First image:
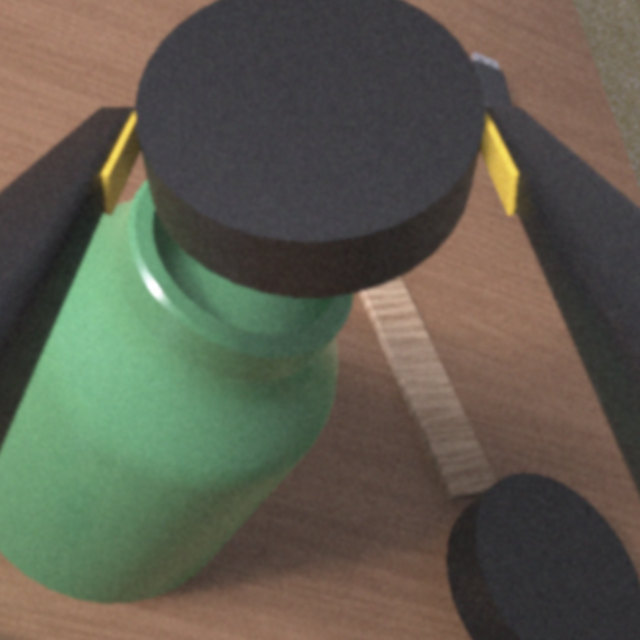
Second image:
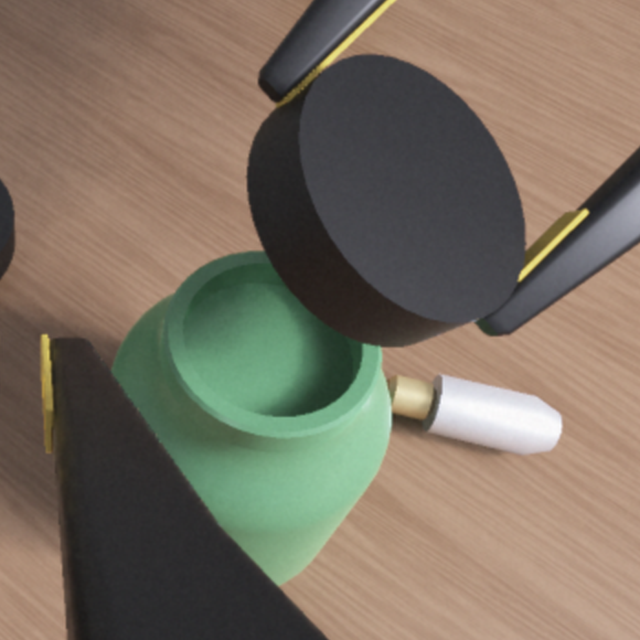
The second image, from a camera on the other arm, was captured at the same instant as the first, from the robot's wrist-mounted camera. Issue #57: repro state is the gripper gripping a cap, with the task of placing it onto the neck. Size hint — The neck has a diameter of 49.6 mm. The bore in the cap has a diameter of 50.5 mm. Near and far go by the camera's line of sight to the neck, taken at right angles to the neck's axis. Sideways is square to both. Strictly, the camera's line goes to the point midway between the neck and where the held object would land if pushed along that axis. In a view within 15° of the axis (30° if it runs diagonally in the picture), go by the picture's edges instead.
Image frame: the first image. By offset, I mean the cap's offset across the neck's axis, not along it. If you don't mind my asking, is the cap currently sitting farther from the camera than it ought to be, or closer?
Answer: closer

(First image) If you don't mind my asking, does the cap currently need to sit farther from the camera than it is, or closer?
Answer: farther

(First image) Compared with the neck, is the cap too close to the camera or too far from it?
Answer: Too close

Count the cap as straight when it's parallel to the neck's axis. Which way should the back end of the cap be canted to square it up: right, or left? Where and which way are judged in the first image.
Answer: It should be canted right.

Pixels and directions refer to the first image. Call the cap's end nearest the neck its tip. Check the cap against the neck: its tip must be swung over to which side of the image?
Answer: Left

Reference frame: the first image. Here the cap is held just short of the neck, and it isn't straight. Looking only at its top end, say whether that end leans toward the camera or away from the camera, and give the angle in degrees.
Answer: Toward the camera, 19°

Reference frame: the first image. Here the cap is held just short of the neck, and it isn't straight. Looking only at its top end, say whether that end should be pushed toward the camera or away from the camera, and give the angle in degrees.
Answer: Away from the camera, 19°

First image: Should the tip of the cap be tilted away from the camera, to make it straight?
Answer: No
